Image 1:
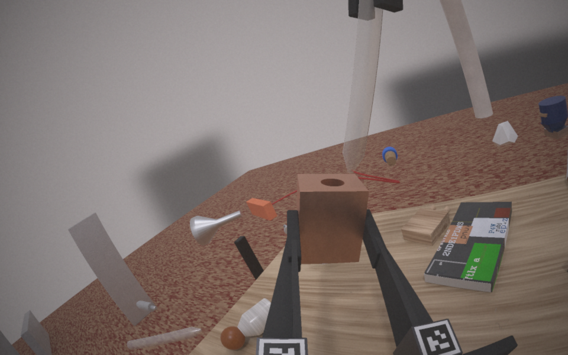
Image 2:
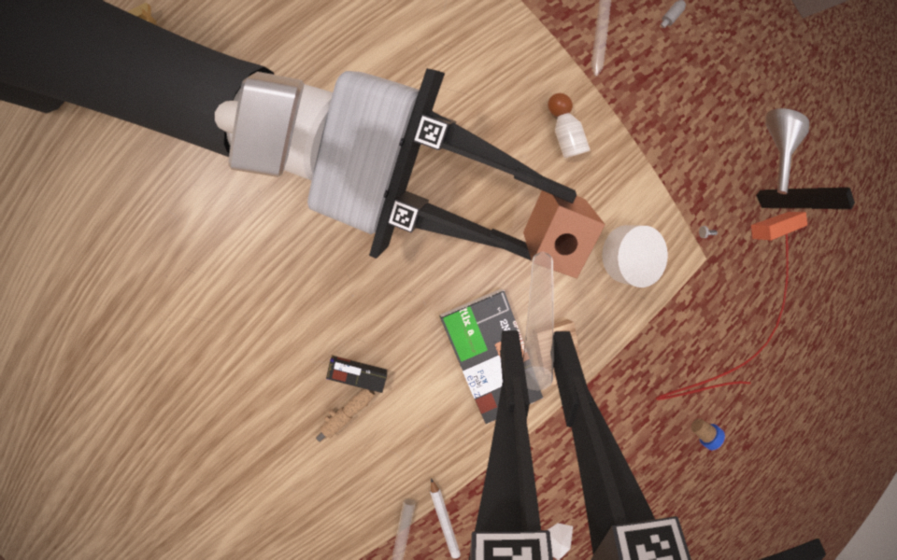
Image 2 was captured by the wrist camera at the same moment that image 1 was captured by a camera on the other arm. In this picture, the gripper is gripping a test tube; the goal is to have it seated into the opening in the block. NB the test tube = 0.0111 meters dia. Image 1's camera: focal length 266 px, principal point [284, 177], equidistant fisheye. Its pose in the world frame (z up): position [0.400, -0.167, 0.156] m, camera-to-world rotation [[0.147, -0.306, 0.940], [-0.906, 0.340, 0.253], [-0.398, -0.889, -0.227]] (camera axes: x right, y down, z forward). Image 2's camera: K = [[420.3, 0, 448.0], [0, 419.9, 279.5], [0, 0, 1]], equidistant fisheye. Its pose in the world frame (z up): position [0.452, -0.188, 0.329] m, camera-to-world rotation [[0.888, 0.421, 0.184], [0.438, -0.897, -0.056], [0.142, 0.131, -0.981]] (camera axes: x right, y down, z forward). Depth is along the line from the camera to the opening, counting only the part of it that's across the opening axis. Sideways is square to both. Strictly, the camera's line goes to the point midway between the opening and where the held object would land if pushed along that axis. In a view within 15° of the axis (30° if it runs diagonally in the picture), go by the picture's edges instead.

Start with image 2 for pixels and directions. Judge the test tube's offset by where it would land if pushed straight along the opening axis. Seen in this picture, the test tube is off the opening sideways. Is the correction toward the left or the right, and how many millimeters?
Toward the right, 14.2 mm
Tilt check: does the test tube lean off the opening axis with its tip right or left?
Right
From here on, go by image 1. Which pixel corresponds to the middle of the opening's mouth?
[332, 182]
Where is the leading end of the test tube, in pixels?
[350, 172]
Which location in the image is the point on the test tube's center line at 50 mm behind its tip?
[364, 74]
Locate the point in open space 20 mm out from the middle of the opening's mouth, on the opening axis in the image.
[334, 148]
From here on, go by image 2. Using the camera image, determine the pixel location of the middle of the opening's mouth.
[566, 244]
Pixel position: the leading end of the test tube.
[542, 253]
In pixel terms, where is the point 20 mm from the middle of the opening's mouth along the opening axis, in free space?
[573, 259]
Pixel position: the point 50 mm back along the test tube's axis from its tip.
[541, 301]
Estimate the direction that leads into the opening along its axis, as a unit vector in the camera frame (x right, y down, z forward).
[0.05, -0.48, 0.88]
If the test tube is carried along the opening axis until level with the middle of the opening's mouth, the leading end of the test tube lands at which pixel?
[540, 246]
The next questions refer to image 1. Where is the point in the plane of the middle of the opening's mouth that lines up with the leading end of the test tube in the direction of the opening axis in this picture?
[348, 190]
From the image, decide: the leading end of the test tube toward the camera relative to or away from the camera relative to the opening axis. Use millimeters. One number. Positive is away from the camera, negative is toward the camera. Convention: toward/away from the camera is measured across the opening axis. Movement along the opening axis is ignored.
-12.0
